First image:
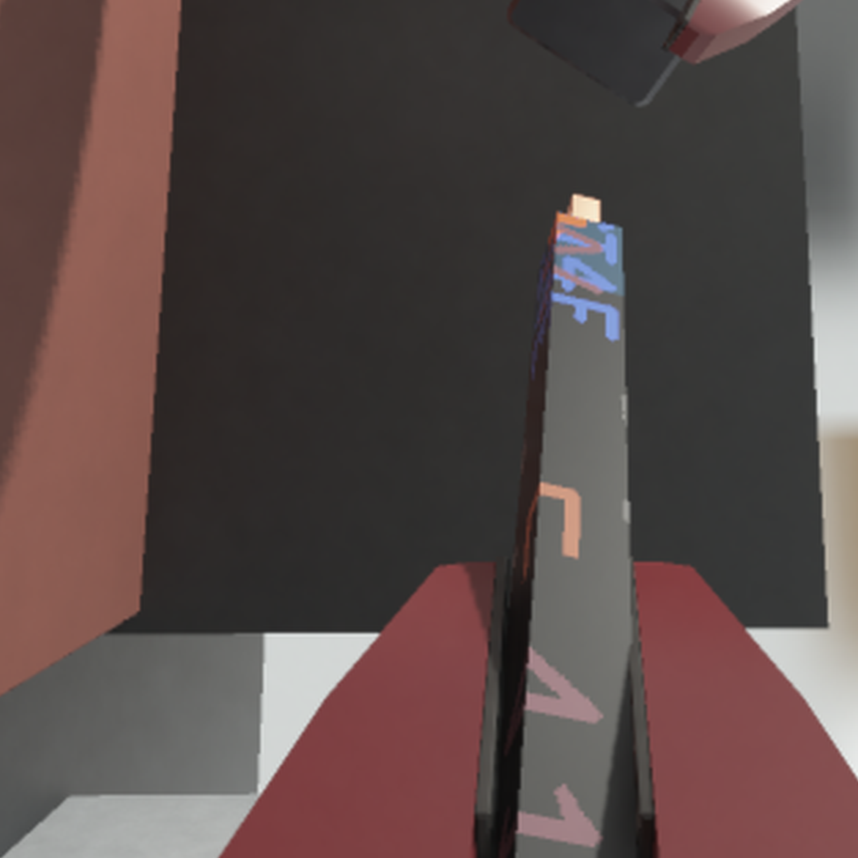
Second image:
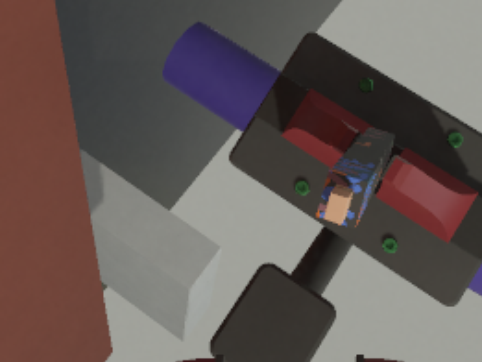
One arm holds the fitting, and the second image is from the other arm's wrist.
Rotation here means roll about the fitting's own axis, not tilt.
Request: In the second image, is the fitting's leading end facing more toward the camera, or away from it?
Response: toward
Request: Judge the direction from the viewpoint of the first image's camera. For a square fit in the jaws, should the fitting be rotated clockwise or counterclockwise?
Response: counterclockwise
